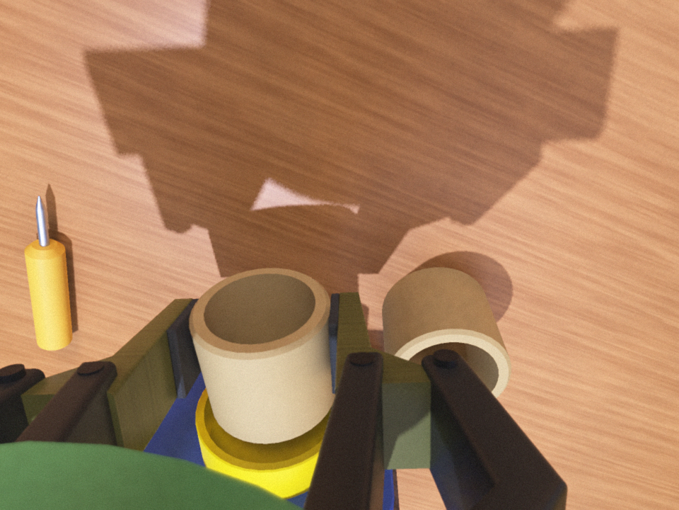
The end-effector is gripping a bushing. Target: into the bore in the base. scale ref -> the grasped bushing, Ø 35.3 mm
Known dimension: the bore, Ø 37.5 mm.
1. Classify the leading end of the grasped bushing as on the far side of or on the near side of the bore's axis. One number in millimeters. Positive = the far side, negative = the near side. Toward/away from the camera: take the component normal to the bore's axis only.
2
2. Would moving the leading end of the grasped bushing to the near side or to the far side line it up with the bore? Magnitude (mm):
near side, 2 mm
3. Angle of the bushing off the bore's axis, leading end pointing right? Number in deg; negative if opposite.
4
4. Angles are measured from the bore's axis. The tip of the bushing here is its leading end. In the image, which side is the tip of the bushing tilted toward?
Right
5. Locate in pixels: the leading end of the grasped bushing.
(274, 389)
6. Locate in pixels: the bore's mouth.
(271, 403)
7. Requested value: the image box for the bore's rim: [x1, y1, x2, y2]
[204, 356, 337, 462]
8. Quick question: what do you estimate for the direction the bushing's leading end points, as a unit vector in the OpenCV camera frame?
[0.04, 0.84, 0.54]
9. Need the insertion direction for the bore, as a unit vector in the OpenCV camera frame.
[-0.02, 0.84, 0.53]
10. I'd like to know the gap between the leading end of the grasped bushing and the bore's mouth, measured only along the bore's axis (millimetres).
3 mm
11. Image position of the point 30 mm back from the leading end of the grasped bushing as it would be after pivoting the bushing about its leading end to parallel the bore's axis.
(268, 306)
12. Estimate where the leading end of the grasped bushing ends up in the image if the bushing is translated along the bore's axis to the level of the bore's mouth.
(274, 397)
